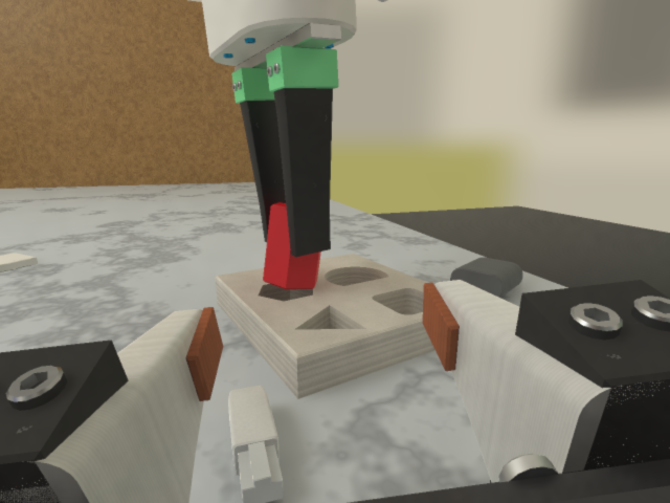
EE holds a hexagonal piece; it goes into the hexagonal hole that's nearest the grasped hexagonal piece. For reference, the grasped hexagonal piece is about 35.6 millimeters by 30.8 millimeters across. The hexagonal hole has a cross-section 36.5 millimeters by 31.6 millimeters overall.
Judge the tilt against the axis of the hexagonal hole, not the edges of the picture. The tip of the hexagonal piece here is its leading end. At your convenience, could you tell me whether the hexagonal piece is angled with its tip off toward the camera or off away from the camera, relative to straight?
Toward
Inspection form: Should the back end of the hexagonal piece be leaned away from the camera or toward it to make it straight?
The back end should be leaned 3° toward the camera.
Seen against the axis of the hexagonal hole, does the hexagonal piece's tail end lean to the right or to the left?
right
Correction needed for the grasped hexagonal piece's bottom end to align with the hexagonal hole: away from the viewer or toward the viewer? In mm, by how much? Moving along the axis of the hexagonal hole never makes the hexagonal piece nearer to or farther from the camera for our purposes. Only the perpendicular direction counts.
toward, 6 mm
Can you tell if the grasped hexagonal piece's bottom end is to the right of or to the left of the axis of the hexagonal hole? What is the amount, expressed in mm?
right, 2 mm
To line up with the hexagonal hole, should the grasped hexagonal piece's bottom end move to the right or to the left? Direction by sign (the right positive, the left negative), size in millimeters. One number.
-2
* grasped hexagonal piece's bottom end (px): (290, 282)
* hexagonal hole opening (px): (286, 289)
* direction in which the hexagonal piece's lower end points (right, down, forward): [-0.14, 0.97, 0.19]
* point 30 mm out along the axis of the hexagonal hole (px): (285, 241)
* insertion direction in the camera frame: [0.00, 0.97, 0.25]
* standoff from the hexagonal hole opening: 3 mm
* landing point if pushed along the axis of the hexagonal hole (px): (290, 286)
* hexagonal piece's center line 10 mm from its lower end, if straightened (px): (290, 266)
